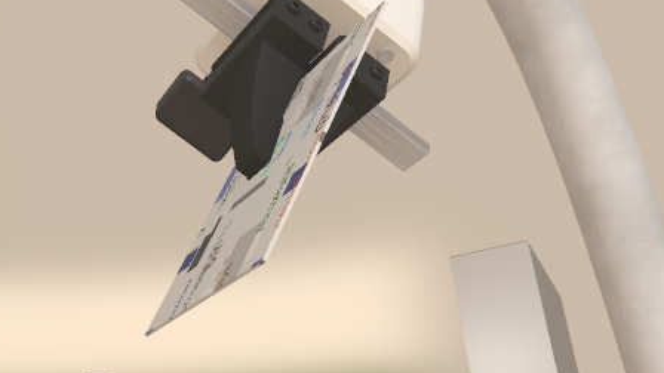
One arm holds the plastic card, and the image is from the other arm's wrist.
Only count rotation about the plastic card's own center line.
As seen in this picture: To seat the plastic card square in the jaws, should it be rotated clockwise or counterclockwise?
clockwise

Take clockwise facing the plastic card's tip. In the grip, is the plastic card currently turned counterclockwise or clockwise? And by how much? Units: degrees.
counterclockwise, 3 deg

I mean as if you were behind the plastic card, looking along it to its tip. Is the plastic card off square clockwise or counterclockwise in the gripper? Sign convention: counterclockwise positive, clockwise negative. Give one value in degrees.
-3

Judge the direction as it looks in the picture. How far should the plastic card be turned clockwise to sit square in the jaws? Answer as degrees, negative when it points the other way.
3
